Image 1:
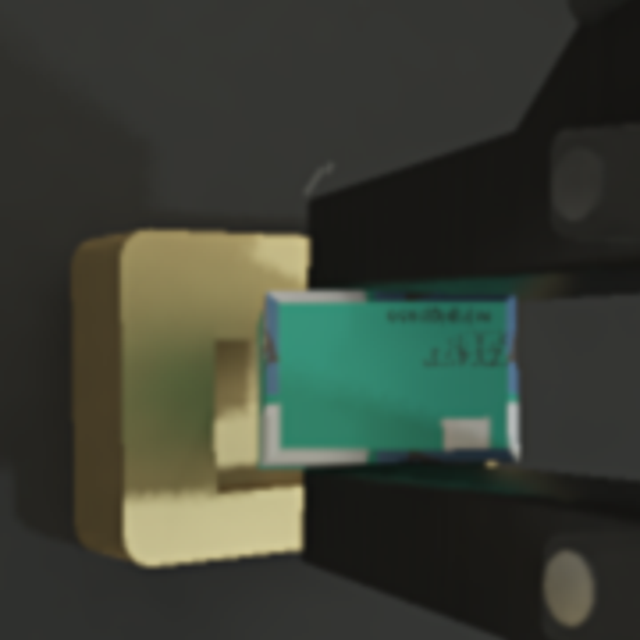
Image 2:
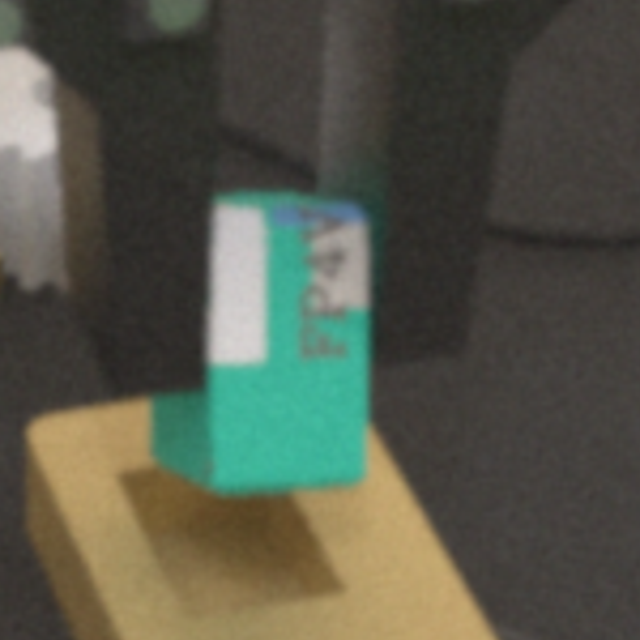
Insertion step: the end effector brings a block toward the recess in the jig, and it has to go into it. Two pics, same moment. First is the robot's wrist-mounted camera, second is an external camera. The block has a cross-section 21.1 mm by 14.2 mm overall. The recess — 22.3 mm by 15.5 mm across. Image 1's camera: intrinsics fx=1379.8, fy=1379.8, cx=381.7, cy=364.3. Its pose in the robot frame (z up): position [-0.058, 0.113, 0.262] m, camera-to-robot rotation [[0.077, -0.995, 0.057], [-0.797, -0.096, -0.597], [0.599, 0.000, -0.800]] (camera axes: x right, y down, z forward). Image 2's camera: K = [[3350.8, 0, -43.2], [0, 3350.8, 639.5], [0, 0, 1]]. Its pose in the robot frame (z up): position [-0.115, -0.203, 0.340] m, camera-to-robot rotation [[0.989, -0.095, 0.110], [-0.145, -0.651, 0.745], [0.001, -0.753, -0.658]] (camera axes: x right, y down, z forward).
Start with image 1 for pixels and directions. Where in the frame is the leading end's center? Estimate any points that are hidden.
[361, 397]
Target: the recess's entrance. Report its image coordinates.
[308, 412]
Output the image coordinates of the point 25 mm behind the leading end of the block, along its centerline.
[394, 375]
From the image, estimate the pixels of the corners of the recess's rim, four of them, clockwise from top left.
[214, 339], [392, 338], [394, 479], [216, 494]
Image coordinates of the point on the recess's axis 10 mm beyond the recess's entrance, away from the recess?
[365, 415]
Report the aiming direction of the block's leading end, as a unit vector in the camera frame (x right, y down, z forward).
[-0.12, 0.10, 0.99]
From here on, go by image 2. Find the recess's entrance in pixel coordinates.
[228, 531]
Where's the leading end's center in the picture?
[254, 477]
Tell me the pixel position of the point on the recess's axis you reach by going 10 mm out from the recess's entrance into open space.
[233, 446]
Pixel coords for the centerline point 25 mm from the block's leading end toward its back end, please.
[253, 202]
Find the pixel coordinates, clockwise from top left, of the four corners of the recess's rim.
[113, 472], [268, 446], [347, 592], [185, 620]
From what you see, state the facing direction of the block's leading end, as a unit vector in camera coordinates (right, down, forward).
[0.02, 0.98, 0.19]
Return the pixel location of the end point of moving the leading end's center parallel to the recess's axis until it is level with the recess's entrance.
[250, 538]
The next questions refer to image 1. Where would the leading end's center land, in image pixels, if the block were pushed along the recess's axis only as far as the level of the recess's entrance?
[321, 396]
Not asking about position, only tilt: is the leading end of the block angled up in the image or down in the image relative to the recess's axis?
Down
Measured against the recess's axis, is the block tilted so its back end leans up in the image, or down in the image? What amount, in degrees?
Up, 4.2°
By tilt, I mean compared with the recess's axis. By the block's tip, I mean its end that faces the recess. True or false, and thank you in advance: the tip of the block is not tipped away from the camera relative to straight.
False
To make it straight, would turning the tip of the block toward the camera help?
Yes
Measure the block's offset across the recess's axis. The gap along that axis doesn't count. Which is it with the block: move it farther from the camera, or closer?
Move it closer to the camera, 1.5 mm.
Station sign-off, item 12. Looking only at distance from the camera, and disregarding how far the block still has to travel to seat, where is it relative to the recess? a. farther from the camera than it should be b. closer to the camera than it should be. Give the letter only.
a
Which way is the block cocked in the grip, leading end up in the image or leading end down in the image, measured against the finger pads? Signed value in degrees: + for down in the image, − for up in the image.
5.1
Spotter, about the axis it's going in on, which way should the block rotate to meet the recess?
Counterclockwise
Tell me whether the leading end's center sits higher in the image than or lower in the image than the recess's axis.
Higher
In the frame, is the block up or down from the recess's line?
It's up from the line in the frame.
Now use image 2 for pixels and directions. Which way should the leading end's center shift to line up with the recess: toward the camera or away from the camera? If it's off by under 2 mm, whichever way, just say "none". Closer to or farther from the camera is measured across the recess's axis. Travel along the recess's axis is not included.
none
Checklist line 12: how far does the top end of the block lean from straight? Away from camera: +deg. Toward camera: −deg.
29.9°
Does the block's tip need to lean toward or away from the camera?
It needs to lean away from the camera.
